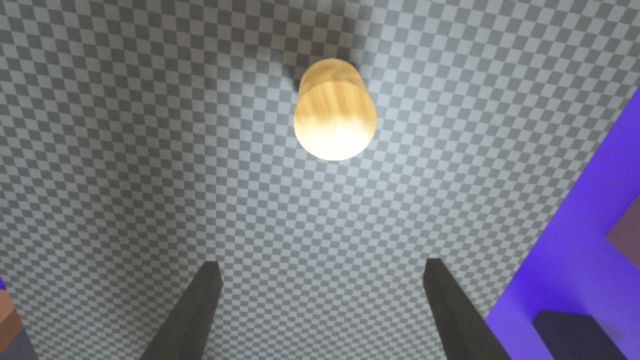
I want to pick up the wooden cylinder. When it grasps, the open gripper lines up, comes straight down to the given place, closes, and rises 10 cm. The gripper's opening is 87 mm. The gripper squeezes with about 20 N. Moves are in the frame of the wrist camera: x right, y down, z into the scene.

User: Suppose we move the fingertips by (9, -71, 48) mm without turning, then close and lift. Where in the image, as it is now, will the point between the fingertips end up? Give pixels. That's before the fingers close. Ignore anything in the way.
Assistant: (337, 124)

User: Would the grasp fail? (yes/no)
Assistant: no

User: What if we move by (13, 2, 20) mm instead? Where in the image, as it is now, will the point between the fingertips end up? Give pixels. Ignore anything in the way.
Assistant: (348, 263)

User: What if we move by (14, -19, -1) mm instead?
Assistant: (356, 227)
